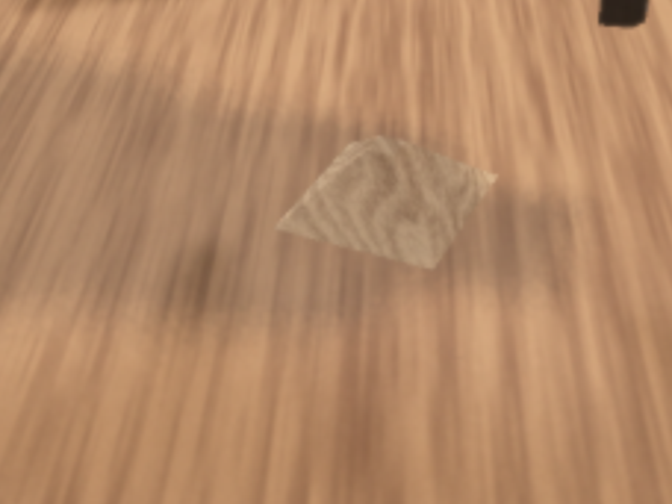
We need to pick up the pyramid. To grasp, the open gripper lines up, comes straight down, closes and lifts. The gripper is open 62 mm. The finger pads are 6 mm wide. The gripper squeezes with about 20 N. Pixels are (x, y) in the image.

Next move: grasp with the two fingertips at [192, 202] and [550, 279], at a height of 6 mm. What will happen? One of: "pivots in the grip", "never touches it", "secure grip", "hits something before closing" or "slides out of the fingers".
never touches it
